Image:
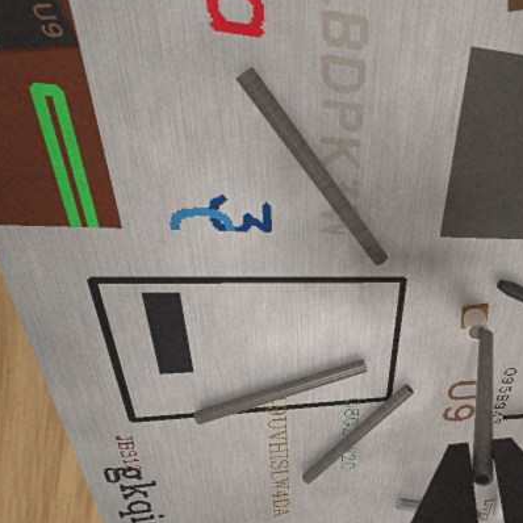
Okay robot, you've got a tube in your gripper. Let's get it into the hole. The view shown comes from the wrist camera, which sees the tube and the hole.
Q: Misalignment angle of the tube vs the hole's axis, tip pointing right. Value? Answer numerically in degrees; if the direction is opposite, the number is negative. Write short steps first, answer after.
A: Tip at (486, 335)
50 mm back along its center line: (484, 403)
If it were straight, that would be at (501, 409)
The difference has a component of 16.0 px left
At about 2.5 px/mm, that's 16.0 / 2.5 = 6.4 mm
Its tail end leans asin(6.4 / 50) = 7° that way, so its tip points right
=> 7

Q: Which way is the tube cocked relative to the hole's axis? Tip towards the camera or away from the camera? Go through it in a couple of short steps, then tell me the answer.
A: If it were straight, the tube would be seen about 37° from end-on
It's seen about 33° from end-on
Its tail end leans 37 - 33 = 4° towards the camera, so its tip points away from the camera
=> away
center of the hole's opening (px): (477, 332)
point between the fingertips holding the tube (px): (480, 447)
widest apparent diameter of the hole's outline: 18 px
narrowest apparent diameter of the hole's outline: 14 px
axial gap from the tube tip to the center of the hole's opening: 3.1 mm
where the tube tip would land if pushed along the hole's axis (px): (485, 332)
